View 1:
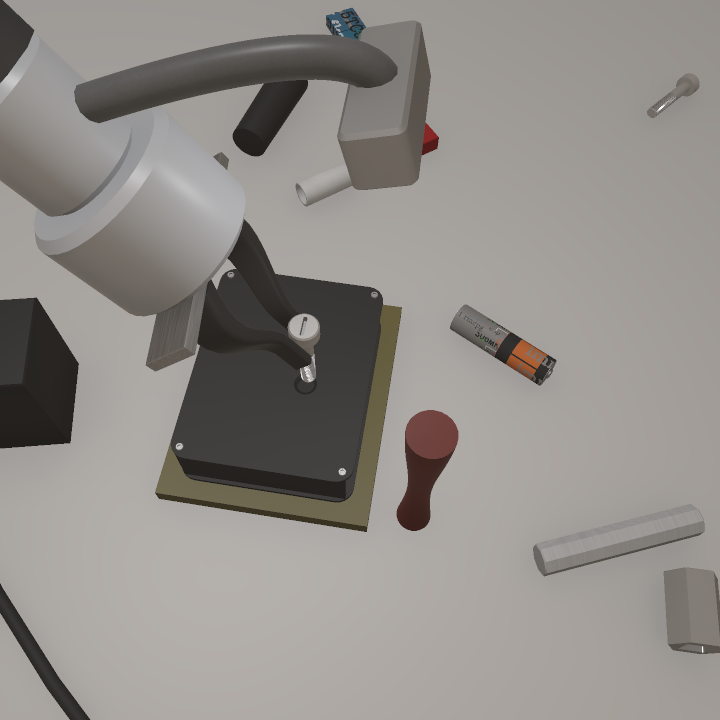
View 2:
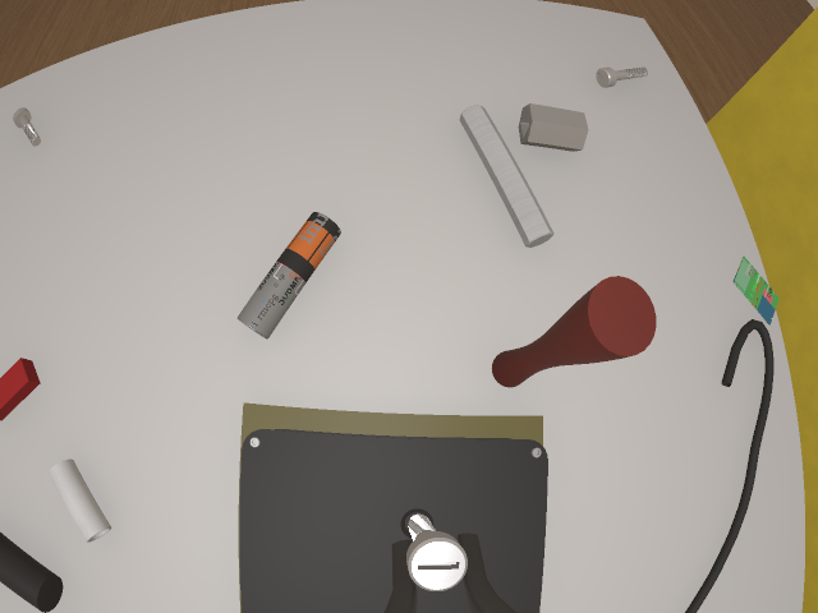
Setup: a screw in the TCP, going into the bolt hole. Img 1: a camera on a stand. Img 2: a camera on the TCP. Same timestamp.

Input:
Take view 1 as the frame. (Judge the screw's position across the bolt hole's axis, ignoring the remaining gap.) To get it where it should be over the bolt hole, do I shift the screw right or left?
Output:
left
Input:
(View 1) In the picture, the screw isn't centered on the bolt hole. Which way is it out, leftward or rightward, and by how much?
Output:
Rightward, 2.1 mm
